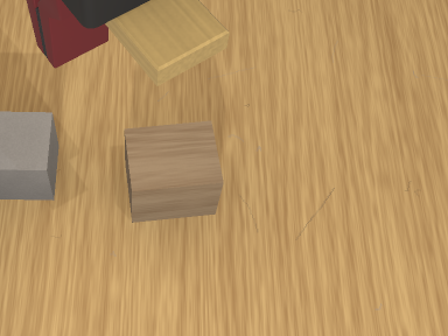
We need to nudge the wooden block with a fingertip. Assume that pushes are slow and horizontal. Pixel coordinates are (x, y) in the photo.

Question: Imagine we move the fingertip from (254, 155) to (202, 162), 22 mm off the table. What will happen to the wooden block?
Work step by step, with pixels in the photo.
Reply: In the photo, it goes mostly left.
The center of mass is at (170, 172). Projected to the push's height, it's at (171, 166).
The push's line passes through the center of mass.
Pushing left, through the center of mass, slides it with almost no turn.
Answer: It slides along with almost no turn.
